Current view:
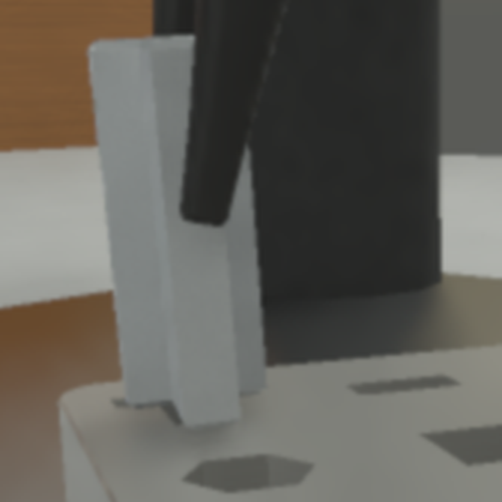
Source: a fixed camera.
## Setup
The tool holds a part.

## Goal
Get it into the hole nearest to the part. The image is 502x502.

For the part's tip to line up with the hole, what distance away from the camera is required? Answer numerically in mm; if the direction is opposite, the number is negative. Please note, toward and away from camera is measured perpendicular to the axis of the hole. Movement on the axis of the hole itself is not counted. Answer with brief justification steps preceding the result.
Tip at (203, 410), hole at (188, 407)
Gap along the axis ≈ 1.5 mm
Pushed straight in, it lands at (203, 420)
Its miss has a component of 14.3 px towards the camera
Scale that way ≈ 1.51 px/mm
Offset = 14.3 / 1.51 = 9.5 mm
=> 9.5
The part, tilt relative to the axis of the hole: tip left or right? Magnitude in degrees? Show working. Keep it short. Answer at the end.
Tip at (203, 410)
50 mm back along its center line: (172, 75)
If it were straight, that would be at (184, 75)
The difference has a component of 11.6 px left
At about 7.04 px/mm, that's 11.6 / 7.04 = 1.6 mm
Its top leans asin(1.6 / 50) = 2° that way, so its tip points right
=> Right, 2 degrees
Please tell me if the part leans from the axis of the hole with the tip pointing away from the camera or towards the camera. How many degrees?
Away, 3 degrees
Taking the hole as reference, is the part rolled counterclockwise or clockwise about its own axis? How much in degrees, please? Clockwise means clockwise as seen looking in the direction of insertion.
Clockwise, 4 degrees
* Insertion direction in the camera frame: [0.02, 0.98, 0.22]
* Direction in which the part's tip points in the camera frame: [0.05, 0.96, 0.27]
